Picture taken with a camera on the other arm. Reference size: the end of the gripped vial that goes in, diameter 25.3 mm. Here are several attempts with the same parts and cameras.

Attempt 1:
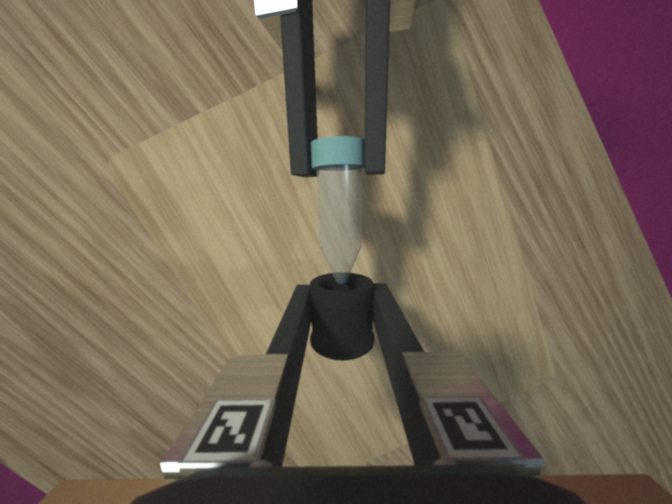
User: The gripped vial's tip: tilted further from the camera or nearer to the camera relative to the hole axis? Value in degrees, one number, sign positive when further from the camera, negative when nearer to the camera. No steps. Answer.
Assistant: 0
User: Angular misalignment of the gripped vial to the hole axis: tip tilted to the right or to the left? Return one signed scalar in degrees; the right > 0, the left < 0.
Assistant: 0
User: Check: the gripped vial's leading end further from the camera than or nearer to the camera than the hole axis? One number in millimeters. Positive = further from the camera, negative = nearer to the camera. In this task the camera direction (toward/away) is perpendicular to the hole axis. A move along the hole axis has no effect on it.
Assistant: -0.1

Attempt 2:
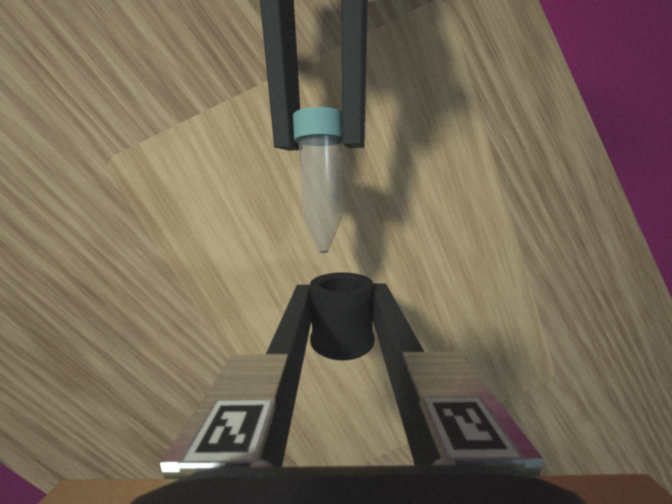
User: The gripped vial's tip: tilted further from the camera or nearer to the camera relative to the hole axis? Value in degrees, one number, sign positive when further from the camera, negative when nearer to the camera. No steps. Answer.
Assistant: 0
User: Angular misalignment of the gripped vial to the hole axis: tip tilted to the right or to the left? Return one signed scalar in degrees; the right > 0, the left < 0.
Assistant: 0
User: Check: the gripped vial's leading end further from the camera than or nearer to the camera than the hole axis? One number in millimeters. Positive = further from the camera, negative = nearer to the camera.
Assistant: 11.4

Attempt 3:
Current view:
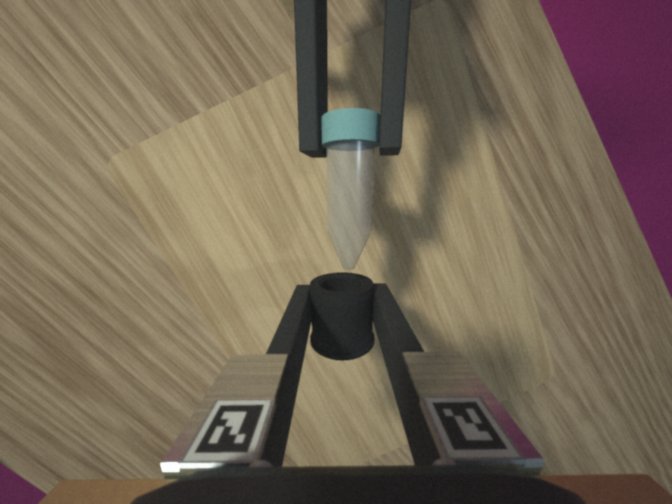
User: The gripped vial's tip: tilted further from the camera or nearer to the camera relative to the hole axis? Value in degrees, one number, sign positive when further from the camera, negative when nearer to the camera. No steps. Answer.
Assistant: 1
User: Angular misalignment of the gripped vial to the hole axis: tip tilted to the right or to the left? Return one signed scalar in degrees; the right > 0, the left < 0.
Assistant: -1
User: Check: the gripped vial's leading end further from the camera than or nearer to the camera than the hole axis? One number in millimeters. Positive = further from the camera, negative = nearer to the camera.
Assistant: -5.3

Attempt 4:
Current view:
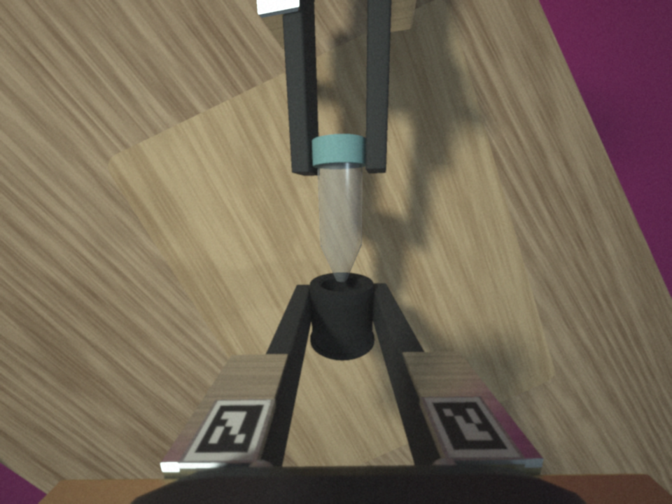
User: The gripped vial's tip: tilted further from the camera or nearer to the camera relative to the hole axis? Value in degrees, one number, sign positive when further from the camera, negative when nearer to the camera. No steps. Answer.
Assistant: 0
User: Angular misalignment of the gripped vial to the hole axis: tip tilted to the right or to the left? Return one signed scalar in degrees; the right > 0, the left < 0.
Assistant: 0
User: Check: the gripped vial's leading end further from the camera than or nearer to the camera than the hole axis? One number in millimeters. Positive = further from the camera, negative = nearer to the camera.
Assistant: 0.0

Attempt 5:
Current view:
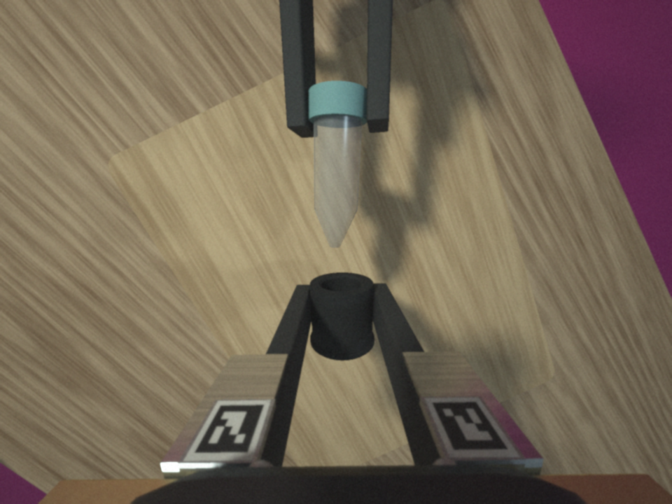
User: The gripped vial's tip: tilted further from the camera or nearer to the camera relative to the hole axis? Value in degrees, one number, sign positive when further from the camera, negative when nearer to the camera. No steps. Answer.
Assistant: 4
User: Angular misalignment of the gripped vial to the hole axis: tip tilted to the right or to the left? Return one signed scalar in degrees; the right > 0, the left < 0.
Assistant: -3
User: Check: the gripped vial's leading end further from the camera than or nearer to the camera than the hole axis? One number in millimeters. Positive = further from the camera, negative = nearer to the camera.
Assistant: 0.4

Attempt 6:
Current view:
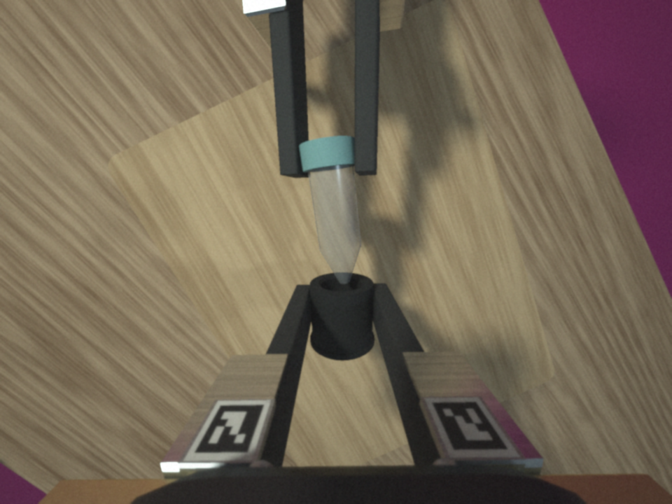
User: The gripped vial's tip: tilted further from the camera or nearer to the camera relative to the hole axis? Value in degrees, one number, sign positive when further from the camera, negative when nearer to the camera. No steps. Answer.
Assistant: 2
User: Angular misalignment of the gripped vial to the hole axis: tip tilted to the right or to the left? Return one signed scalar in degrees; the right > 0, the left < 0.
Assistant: 6
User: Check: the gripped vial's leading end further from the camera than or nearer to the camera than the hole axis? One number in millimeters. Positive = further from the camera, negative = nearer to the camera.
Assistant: -0.4

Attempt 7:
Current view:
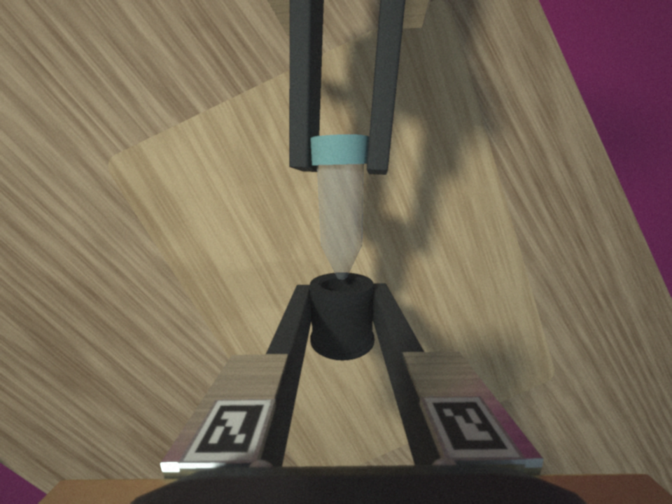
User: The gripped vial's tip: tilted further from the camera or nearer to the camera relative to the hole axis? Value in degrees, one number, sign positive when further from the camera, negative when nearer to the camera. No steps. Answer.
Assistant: 7
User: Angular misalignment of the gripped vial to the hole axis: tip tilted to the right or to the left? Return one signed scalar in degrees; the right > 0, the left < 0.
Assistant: 0
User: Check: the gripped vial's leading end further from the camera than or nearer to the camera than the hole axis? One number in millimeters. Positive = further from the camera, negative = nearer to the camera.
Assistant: 3.3

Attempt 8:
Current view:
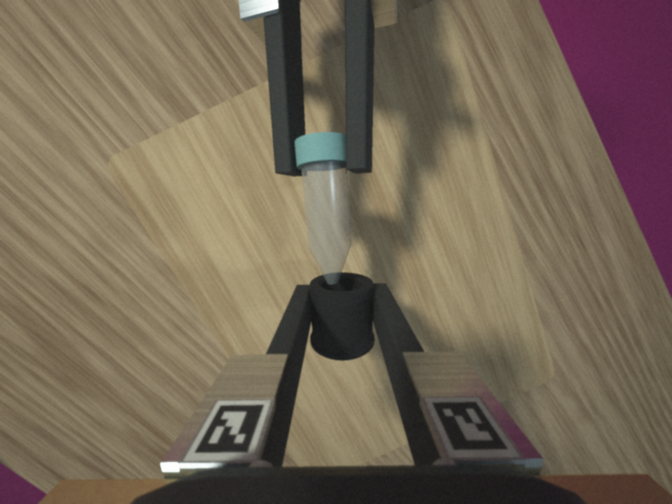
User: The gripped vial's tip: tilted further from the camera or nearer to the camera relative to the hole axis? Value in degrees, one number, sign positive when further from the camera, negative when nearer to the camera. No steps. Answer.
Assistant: -4
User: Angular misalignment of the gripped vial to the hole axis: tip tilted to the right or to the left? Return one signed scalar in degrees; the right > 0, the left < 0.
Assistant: 3
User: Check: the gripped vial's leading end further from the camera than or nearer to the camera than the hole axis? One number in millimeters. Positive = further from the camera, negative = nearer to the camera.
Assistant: -5.2
